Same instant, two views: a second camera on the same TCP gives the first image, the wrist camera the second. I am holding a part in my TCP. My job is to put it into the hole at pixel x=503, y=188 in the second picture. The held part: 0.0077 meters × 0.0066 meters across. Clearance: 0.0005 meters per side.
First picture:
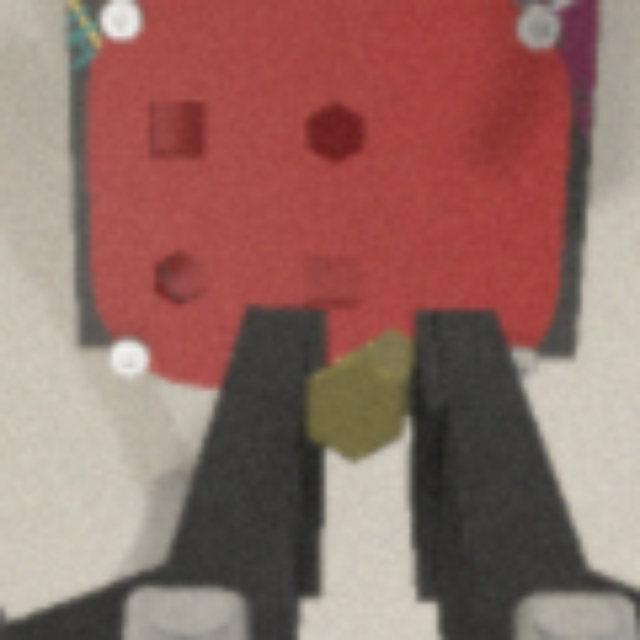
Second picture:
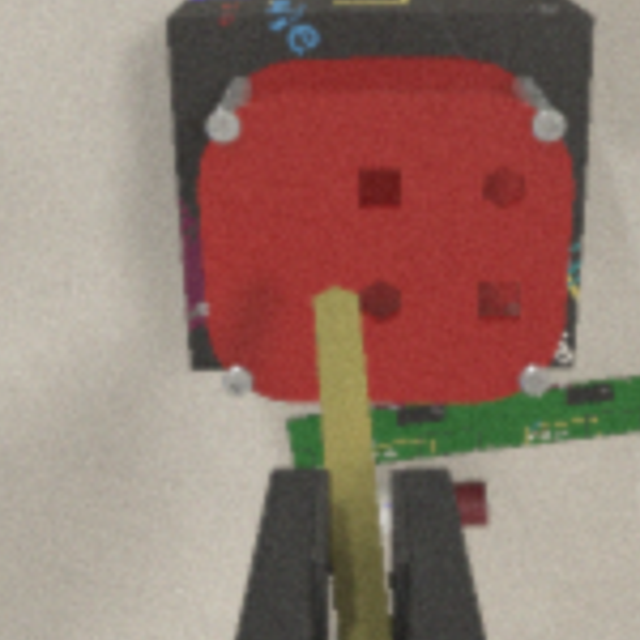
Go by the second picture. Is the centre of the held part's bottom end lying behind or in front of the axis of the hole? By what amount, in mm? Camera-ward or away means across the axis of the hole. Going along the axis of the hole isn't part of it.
0 mm

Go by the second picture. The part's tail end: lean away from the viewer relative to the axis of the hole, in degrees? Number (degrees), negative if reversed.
+21.2

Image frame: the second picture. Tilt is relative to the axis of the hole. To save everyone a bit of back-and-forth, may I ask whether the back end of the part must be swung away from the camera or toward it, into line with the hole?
Toward
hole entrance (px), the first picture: (179, 278)
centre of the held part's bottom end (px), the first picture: (392, 360)
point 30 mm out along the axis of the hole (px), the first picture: (153, 357)
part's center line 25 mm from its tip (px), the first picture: (385, 370)
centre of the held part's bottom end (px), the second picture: (335, 303)
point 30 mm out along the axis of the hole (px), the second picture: (525, 240)
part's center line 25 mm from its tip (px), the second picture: (346, 424)
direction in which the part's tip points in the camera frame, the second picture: [-0.04, -0.78, 0.63]
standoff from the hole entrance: 43 mm
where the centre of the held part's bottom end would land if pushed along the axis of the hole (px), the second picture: (339, 219)
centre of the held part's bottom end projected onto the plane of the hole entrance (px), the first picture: (386, 245)
